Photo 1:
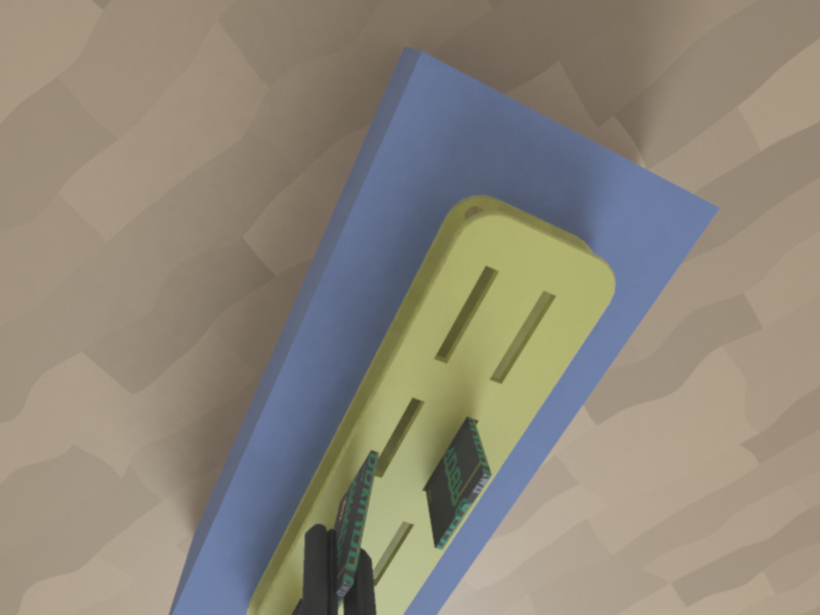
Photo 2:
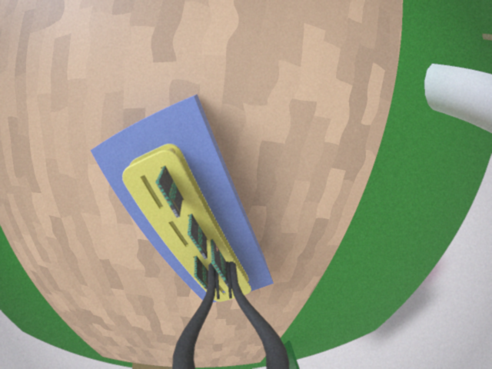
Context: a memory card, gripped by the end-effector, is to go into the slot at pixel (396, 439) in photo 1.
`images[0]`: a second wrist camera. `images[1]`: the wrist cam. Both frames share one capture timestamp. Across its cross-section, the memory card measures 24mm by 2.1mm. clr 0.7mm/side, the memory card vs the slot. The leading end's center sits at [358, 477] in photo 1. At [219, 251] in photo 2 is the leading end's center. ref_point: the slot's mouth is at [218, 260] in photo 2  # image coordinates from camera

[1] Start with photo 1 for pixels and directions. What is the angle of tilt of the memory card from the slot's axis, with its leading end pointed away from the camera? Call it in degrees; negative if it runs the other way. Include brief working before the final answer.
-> Leading end at [358, 477]
20 mm back along its center line: [341, 553]
If it were straight, that would be at [359, 542]
The difference has a component of 12.8 px further from the camera
At about 3.32 px/mm, that's 12.8 / 3.32 = 3.9 mm
Its rear end leans asin(3.9 / 20) = 11° that way, so its leading end points nearer to the camera
So: -11
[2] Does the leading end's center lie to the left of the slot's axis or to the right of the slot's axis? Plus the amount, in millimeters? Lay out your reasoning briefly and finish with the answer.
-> Leading end at [358, 477], slot at [396, 439]
Gap along the axis ≈ 3.3 mm
Pushed straight in, it lands at [358, 468]
Its miss has a component of 39.4 px to the left
Scale that way ≈ 4.01 px/mm
Offset = 39.4 / 4.01 = 9.8 mm
So: 9.8 mm left
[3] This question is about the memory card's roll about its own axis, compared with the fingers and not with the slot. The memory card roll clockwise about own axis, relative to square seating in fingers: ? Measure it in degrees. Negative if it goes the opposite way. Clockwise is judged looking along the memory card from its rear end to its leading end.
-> -25
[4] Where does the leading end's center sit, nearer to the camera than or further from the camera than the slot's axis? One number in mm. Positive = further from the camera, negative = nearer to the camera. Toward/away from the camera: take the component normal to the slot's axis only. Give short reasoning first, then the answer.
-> Photo 1: leading end at [358, 477], slot at [396, 439]
Photo 2: leading end at [219, 251], slot at [218, 260]
Let g be the gap along the axis, d the offset away from photo 1's camera, and s the offset to the right in photo 1
s ≈ -9.8 mm
In photo 1 it looks 8.3 mm out along the axis: 0.62 g + 0.78 d + 0.04 s = 8.3
In photo 2 it looks -6.3 mm out along the axis: 0.74 g - 0.47 d + 0.48 s = -6.3
Solving: g = 3.3 mm, d = 8.5 mm
So: +8.5
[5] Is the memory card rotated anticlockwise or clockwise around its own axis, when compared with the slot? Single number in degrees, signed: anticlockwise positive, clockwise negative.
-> +3
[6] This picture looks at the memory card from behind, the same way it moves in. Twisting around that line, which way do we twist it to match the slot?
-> Clockwise.
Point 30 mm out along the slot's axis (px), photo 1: [406, 533]
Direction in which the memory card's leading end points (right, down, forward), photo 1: [0.12, -0.60, 0.79]
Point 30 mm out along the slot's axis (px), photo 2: [222, 291]
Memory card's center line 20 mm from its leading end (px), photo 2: [220, 266]
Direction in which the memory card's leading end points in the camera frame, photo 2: [-0.18, -0.18, 0.97]
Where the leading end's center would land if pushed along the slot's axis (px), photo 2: [218, 248]
